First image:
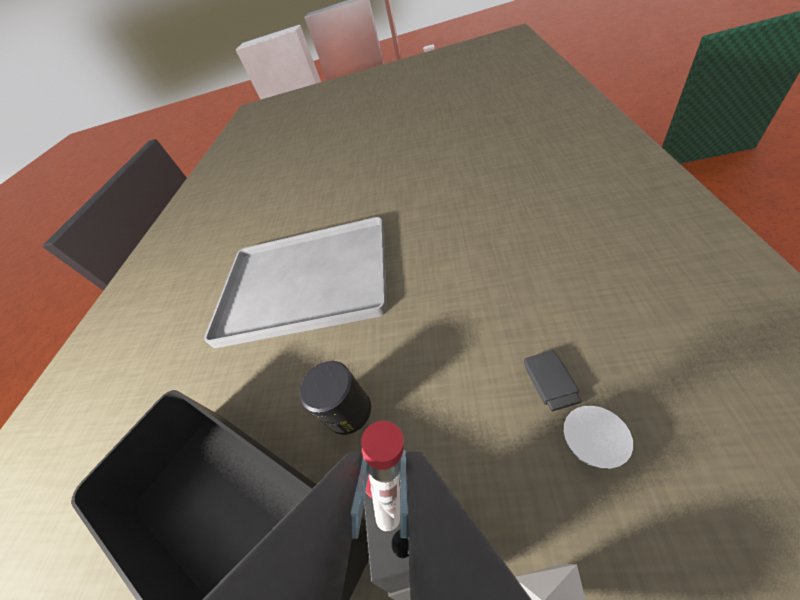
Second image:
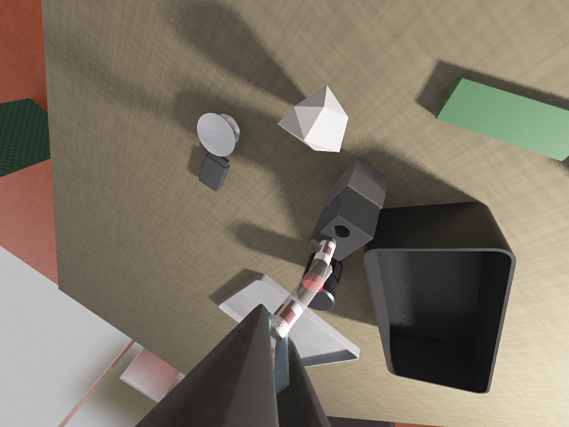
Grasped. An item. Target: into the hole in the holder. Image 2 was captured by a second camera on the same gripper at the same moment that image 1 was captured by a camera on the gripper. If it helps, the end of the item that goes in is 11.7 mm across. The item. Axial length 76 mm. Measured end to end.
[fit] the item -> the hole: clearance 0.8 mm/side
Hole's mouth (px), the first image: x=403, y=543
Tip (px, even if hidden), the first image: x=388, y=517
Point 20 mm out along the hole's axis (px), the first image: x=393, y=532
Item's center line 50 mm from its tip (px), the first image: x=384, y=473
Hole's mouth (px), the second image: x=341, y=231
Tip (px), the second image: x=324, y=265
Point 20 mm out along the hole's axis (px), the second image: x=333, y=251
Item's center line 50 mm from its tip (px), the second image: x=280, y=323
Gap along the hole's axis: 32.1 mm
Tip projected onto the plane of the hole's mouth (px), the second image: x=337, y=232
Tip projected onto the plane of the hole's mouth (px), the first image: x=405, y=535
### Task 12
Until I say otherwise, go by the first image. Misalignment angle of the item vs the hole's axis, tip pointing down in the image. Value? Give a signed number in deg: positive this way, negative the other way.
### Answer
1
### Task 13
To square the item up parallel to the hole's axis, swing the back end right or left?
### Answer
Left
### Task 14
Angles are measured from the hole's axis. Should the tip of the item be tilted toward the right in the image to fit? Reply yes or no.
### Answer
yes
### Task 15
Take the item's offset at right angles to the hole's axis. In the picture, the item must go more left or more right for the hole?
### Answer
More left
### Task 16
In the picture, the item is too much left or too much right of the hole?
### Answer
Too much right
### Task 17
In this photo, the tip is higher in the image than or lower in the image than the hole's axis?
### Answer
Higher
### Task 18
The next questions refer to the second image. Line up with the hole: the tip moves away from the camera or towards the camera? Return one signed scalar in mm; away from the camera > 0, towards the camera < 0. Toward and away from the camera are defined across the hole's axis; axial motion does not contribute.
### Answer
-2.1
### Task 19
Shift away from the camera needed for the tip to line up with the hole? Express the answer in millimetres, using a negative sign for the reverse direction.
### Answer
-2.1
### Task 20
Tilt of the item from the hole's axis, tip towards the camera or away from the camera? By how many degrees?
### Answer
Away, 7°
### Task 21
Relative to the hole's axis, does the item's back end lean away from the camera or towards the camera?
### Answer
Towards
